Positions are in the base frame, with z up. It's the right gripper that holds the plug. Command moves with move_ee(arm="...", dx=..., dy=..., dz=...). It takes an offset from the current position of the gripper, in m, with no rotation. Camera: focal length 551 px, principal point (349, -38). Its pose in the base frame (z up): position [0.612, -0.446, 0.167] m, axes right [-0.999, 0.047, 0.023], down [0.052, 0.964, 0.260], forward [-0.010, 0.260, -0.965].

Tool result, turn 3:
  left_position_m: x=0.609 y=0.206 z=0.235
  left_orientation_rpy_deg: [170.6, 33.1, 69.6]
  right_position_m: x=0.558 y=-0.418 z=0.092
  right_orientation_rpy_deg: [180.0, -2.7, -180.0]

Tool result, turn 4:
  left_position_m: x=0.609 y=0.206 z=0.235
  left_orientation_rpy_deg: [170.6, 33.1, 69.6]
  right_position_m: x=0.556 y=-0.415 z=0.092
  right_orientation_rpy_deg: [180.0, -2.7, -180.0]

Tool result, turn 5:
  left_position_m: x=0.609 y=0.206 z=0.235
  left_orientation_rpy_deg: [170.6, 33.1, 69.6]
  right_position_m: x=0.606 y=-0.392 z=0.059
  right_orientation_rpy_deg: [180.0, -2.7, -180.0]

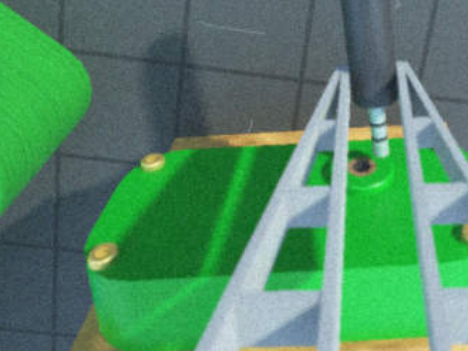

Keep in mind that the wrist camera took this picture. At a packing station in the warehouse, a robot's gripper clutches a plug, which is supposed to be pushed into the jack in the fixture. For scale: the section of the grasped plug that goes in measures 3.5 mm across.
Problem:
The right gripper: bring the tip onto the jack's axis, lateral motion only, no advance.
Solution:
move_ee(arm="right", dx=0.004, dy=0.000, dz=0.000)
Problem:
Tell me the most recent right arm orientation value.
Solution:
[180.0, -2.7, -180.0]
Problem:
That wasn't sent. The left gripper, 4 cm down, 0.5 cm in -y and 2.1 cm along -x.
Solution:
move_ee(arm="left", dx=-0.021, dy=-0.005, dz=-0.040)
